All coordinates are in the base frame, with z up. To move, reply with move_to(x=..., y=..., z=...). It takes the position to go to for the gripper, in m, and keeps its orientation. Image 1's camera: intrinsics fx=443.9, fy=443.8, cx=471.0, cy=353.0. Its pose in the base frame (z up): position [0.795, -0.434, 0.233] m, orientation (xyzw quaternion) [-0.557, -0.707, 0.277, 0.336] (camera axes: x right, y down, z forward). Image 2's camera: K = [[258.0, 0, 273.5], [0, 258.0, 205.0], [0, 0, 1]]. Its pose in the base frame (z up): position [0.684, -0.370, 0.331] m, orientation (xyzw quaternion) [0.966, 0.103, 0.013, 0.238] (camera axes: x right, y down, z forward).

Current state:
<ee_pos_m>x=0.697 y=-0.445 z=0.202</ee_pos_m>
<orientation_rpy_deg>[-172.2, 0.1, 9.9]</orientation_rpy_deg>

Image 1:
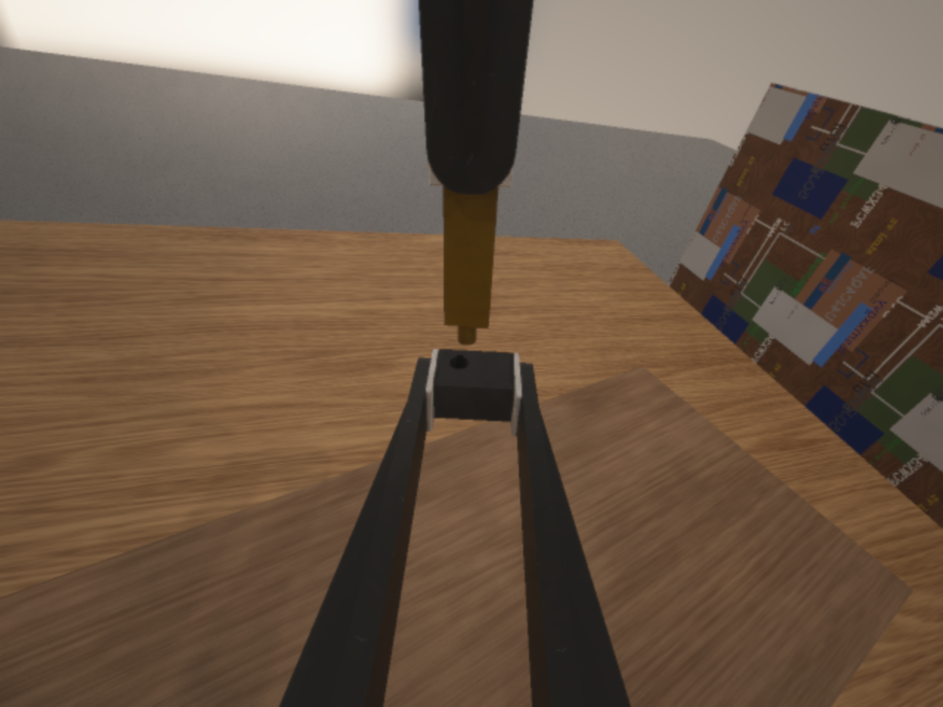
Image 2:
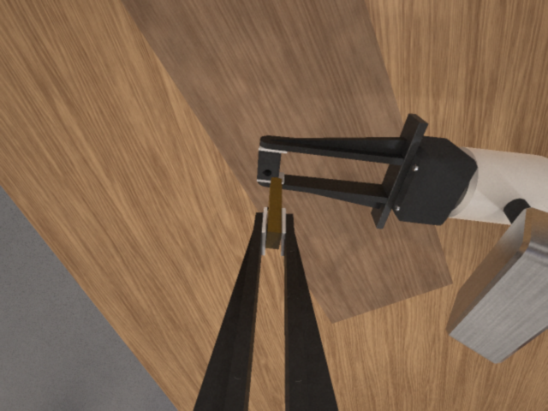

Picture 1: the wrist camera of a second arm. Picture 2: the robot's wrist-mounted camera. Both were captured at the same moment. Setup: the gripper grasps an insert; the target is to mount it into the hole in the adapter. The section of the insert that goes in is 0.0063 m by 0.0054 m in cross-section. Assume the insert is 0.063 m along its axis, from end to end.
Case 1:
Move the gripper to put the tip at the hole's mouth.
move_to(x=0.691, y=-0.446, z=0.188)

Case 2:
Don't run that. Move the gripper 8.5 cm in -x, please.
move_to(x=0.612, y=-0.445, z=0.202)
